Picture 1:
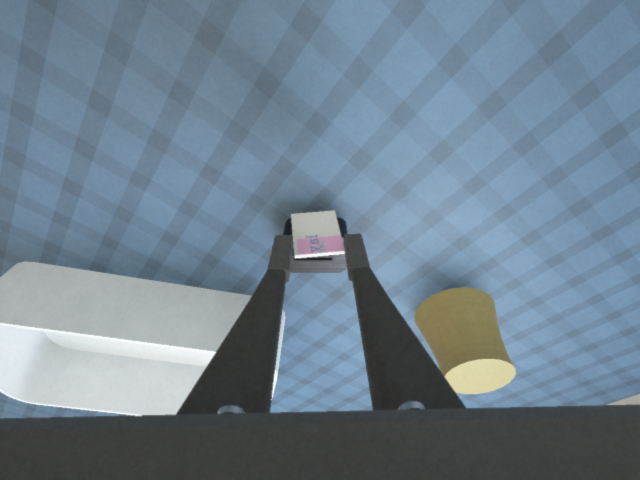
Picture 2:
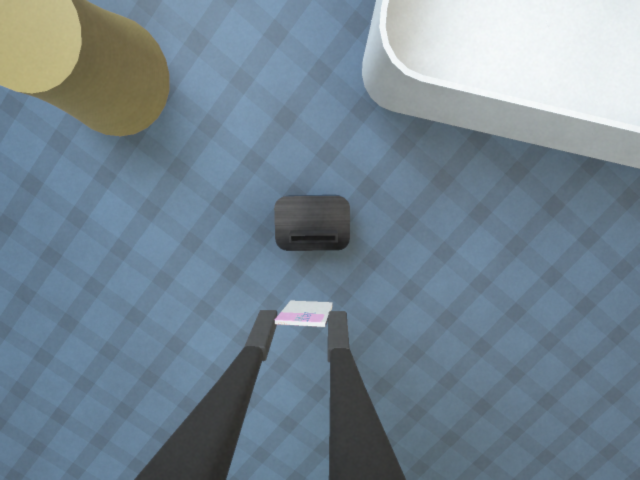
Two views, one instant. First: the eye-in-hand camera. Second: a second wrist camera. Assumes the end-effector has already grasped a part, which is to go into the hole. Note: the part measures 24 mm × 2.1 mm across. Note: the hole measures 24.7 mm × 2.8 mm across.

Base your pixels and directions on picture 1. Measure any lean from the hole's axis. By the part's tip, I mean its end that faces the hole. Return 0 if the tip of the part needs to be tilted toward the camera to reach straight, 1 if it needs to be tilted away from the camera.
1
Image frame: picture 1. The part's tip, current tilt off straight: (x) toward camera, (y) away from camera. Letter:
x
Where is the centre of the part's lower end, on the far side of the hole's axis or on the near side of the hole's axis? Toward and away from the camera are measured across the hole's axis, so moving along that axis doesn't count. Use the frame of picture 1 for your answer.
Near side
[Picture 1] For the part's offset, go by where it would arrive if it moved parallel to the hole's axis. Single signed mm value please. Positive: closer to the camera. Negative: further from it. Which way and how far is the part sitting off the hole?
36.5
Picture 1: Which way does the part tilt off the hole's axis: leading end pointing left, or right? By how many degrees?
Left, 9°
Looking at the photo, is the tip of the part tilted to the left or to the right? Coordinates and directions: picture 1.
To the left.
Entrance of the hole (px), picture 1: (312, 259)
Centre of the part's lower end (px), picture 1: (312, 213)
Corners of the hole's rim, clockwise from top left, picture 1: (293, 257), (332, 257), (332, 260), (293, 260)
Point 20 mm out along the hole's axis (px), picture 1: (311, 281)
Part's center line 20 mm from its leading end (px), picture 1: (317, 237)
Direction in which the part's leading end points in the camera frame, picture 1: [-0.12, -0.67, 0.73]
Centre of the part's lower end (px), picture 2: (311, 303)
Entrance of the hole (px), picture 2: (313, 238)
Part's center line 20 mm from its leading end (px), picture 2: (304, 314)
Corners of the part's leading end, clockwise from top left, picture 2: (290, 300), (332, 302), (332, 305), (290, 304)
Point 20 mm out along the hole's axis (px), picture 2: (312, 245)
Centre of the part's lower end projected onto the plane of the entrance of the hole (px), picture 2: (311, 300)
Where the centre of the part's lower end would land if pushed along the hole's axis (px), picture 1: (313, 209)
